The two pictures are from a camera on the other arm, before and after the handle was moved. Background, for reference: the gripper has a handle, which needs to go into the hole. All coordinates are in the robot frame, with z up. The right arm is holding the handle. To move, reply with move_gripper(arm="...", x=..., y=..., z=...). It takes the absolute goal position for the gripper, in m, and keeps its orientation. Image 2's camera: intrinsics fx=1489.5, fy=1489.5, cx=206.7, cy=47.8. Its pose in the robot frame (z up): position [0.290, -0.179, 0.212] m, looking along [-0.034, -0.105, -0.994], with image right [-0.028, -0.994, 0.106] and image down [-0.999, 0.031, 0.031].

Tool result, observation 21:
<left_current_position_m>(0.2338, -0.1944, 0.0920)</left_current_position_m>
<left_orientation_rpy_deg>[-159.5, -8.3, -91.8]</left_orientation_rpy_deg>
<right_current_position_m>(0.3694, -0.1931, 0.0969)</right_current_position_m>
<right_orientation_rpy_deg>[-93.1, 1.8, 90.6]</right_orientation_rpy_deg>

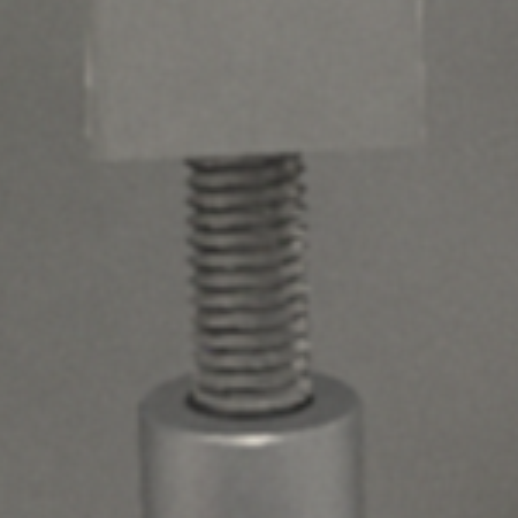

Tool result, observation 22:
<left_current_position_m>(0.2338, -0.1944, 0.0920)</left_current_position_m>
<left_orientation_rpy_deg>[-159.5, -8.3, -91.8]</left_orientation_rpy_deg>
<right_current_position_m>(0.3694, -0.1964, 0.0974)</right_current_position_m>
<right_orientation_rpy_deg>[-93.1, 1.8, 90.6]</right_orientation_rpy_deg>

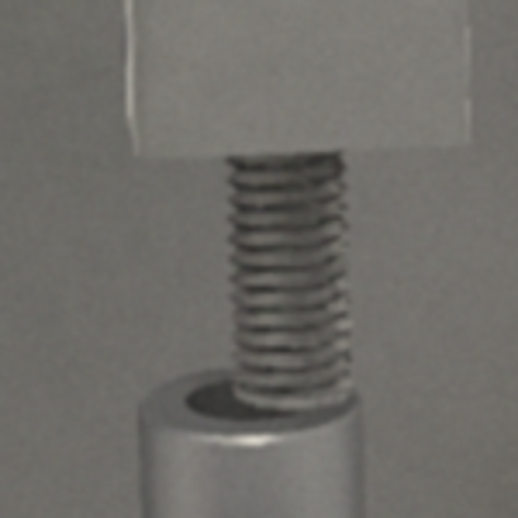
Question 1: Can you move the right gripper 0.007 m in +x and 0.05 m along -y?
move_gripper(arm="right", x=0.3764, y=-0.2464, z=0.0974)

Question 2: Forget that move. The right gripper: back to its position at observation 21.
move_gripper(arm="right", x=0.3694, y=-0.1931, z=0.0969)
